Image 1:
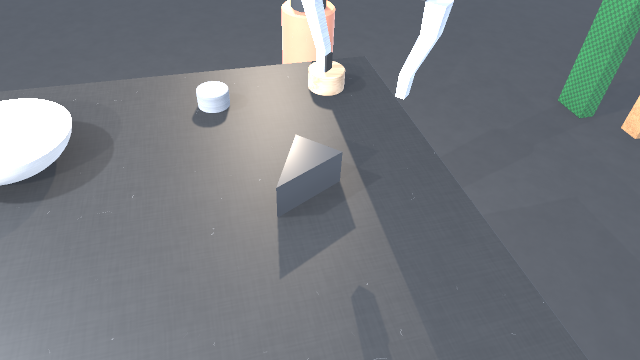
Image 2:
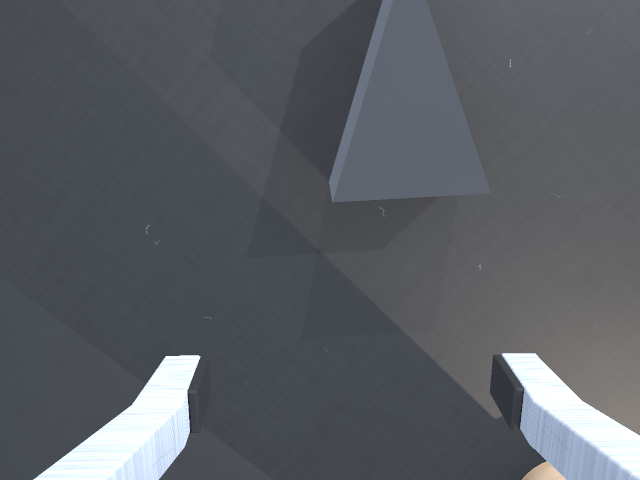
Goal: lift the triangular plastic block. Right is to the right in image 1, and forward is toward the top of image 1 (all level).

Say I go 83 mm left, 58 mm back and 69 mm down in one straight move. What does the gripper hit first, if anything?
Nothing
